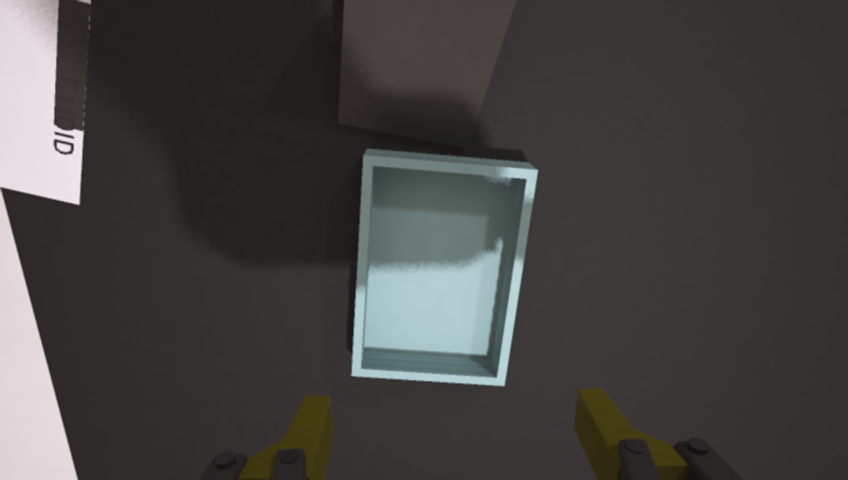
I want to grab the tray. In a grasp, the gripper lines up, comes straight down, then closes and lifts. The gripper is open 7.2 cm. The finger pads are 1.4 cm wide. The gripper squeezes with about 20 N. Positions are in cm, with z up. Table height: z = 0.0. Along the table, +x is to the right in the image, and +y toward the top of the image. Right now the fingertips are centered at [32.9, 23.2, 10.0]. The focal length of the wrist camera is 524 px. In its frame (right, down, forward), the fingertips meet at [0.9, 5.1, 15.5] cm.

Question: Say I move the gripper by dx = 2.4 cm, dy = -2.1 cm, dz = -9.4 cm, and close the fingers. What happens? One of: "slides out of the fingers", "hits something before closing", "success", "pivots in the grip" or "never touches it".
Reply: success

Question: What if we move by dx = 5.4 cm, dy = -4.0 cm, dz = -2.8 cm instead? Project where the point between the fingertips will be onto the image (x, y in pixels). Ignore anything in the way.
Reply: [591, 454]

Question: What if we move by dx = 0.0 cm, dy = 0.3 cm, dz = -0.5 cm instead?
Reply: [453, 395]

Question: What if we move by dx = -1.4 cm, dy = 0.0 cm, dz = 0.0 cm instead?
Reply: [406, 414]
